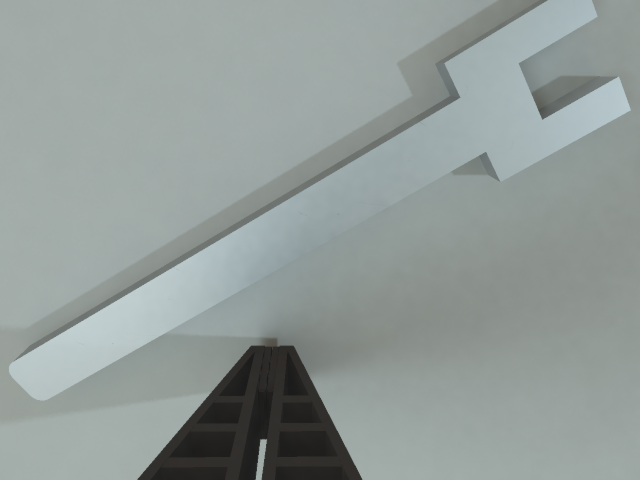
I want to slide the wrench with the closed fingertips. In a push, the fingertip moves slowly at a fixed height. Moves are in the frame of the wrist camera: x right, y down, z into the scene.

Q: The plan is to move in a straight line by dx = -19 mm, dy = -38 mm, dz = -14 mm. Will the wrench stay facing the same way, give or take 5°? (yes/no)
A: no
